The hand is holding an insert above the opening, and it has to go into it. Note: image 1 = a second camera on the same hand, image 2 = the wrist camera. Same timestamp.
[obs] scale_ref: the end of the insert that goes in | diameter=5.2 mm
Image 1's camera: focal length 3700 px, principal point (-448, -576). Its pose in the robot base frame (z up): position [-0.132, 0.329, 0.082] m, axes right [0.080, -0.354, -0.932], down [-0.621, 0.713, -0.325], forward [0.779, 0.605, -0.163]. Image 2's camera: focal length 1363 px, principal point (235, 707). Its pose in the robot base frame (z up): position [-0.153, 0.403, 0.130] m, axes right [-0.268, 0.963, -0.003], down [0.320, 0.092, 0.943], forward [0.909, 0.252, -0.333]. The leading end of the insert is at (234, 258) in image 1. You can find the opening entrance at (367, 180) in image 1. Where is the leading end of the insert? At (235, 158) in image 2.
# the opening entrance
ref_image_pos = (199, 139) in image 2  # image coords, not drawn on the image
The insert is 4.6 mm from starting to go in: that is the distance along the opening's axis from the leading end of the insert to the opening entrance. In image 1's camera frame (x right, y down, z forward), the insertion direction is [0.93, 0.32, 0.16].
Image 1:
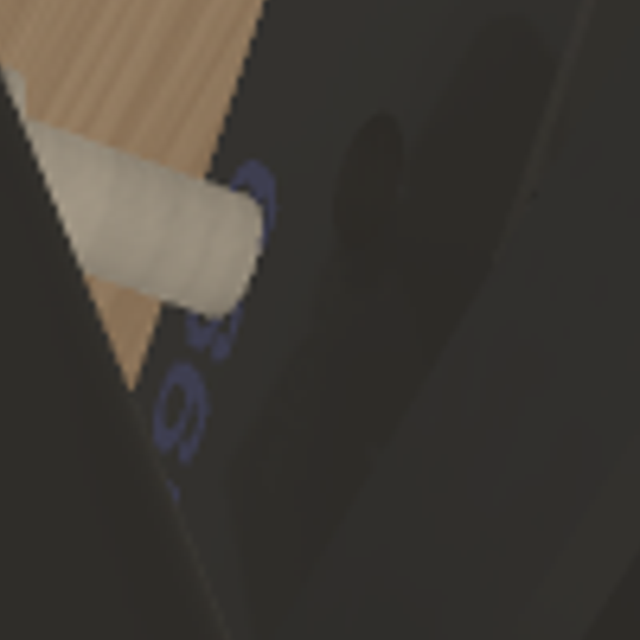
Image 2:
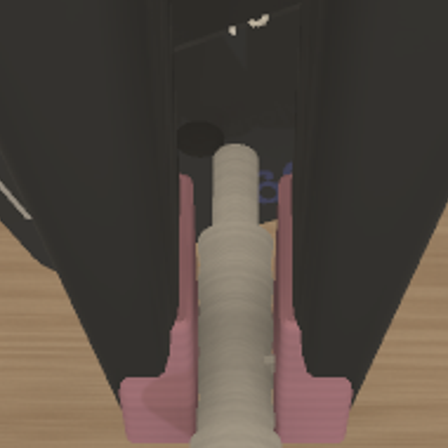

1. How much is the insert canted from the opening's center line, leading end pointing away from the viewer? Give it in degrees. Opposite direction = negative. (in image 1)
-3

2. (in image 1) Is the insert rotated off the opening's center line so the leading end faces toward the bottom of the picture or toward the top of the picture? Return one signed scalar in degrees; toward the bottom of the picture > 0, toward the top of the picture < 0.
2
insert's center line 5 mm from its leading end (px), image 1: (124, 219)
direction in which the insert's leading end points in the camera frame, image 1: [0.93, 0.35, 0.10]
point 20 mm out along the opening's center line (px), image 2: (197, 283)
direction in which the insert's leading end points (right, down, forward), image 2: [0.00, -0.96, 0.27]
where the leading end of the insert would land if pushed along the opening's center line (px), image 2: (235, 126)
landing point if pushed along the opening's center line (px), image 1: (333, 289)

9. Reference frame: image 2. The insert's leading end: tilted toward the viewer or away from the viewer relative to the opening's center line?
toward

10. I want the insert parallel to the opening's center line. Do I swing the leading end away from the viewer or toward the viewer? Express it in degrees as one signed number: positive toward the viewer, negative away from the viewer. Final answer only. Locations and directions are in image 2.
-4

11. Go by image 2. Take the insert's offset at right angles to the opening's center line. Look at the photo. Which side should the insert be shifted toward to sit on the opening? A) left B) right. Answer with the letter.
A

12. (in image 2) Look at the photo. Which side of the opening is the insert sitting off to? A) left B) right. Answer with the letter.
B
